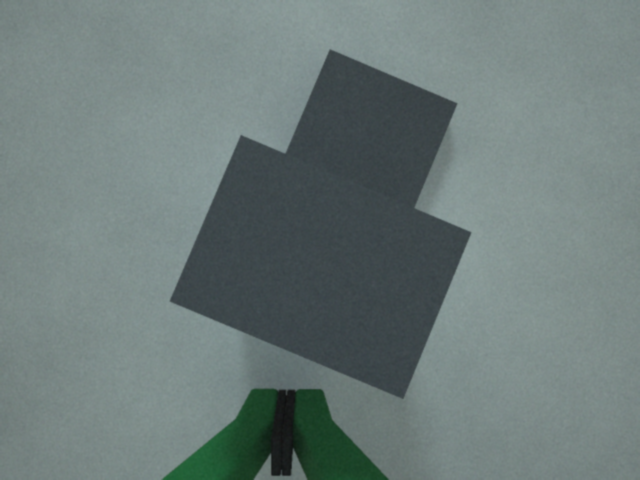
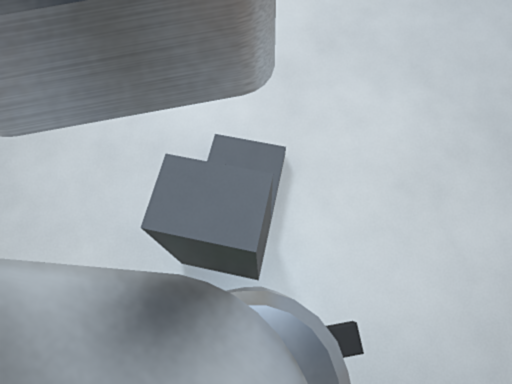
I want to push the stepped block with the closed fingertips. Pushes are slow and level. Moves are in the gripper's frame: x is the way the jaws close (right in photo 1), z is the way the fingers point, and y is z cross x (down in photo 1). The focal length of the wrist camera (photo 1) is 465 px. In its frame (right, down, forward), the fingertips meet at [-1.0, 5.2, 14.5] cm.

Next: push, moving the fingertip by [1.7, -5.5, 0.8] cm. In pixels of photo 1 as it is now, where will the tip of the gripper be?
[344, 228]

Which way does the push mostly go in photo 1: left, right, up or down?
up

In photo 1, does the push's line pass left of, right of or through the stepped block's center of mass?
Right of it

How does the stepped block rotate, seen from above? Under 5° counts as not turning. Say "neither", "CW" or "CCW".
CCW

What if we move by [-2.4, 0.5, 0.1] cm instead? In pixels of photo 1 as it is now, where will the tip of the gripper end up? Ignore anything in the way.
[211, 418]
